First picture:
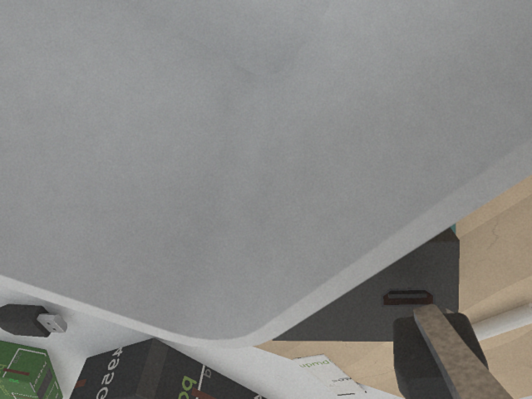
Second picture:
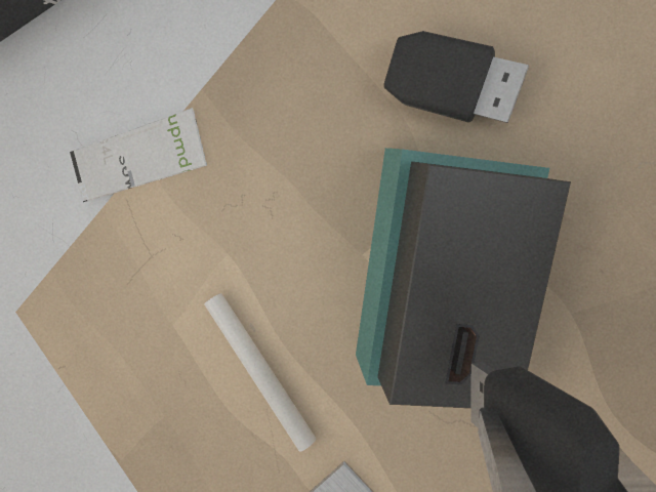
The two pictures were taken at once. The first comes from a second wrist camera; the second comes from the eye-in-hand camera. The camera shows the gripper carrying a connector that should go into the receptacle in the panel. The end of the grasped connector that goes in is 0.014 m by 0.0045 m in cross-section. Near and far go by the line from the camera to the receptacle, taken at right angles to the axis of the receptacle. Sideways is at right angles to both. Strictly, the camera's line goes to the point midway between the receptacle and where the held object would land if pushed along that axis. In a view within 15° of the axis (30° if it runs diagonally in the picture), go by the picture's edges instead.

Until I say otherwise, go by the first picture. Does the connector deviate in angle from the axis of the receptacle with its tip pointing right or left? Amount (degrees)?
3° right
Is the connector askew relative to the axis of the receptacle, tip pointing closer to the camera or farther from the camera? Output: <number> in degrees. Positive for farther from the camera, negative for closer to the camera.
9
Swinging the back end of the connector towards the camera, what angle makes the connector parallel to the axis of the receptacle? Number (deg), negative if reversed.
-9
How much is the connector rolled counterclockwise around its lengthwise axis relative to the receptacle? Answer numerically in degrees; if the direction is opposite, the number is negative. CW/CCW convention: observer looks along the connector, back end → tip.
9
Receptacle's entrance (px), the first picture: (407,297)
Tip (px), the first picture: (427,316)
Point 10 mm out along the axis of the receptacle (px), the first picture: (413,316)
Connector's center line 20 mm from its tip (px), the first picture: (436,356)
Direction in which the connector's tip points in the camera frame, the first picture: [0.29, -0.17, 0.94]
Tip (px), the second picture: (479,390)
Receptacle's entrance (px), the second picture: (463,355)
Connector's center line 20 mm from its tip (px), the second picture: (540,436)
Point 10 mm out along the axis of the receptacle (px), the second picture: (480,374)
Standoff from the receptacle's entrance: 10.5 mm
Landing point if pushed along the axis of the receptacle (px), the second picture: (461,369)
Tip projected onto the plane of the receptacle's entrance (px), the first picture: (420,296)
